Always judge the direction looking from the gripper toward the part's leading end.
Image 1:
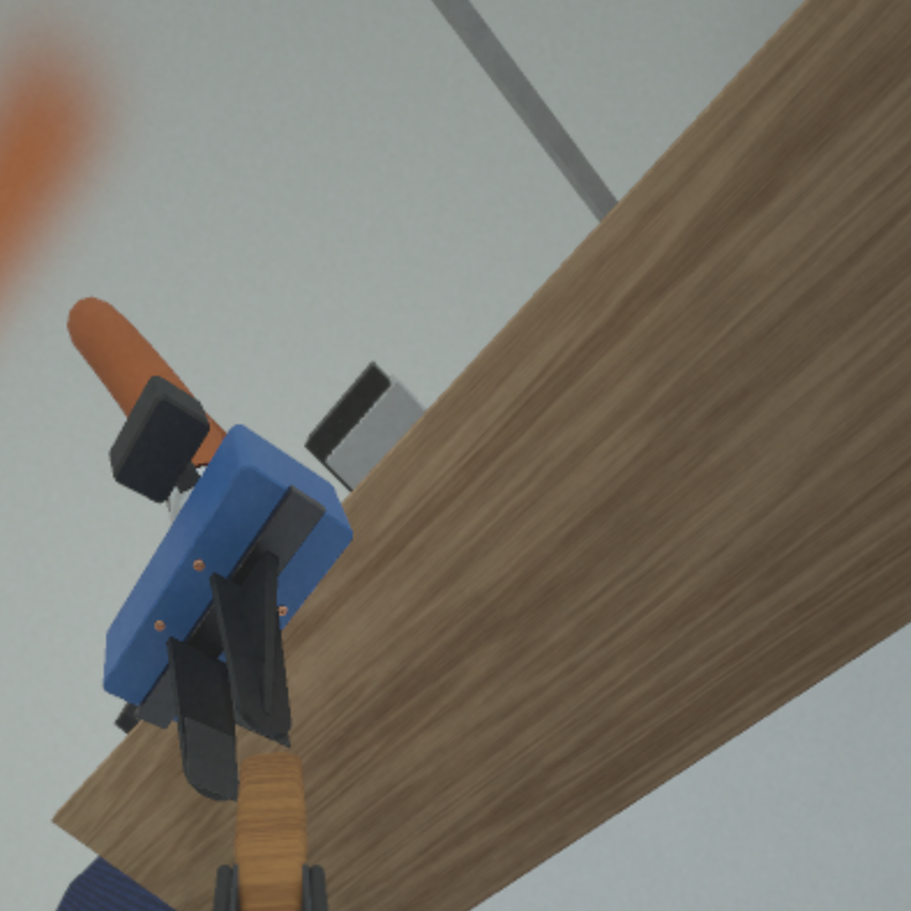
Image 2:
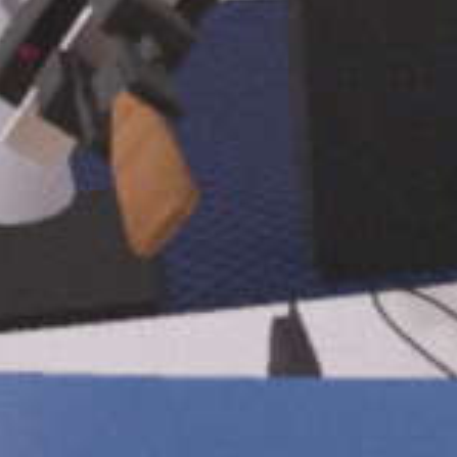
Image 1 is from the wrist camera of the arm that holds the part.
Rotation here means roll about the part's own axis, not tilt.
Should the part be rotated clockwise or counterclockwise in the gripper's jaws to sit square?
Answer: clockwise
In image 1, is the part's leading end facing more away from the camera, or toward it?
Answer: away
